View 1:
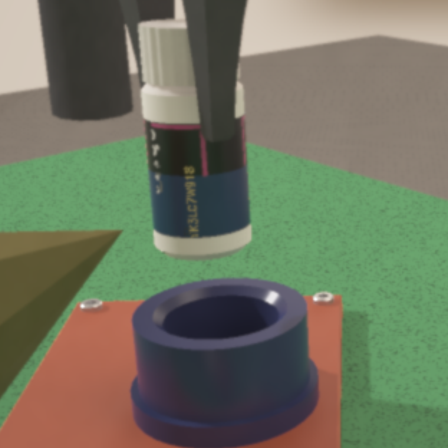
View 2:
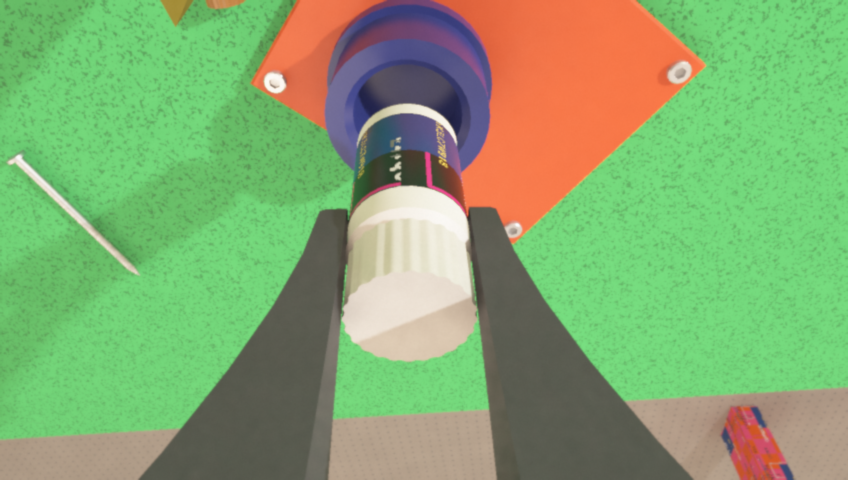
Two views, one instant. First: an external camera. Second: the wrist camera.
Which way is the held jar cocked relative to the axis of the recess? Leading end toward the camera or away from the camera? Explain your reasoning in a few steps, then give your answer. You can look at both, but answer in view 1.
If it were straight, the held jar would be seen about 69° from end-on
It's seen about 72° from end-on
Its back end leans 72 - 69 = 3° away from the camera, so its leading end points toward the camera
Answer: Toward
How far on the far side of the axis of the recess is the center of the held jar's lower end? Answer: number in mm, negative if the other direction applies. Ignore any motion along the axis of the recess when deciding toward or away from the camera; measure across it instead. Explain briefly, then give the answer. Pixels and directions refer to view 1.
View 1: leading end at (204, 248), recess at (220, 310)
View 2: leading end at (407, 144), recess at (407, 121)
Let g be the gap along the axis, d the offset away from view 1's camera, and s the offset to the right in view 1
s ≈ -2.7 mm
In view 1 it looks 14.7 mm out along the axis: 0.91 g + 0.41 d = 14.7
In view 2 it looks 0.3 mm across the axis (right is positive): 0.92 d - 0.39 s = 0.3
Solving: g = 16.5 mm, d = -0.8 mm
Answer: -0.8
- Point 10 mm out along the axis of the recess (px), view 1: (218, 271)
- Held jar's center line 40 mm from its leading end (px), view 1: (191, 74)
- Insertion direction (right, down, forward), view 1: [-0.01, 0.94, 0.34]
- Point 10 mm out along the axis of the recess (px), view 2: (406, 141)
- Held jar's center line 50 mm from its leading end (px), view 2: (409, 314)
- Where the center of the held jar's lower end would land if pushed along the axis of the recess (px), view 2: (409, 110)
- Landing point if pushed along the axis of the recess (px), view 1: (209, 313)
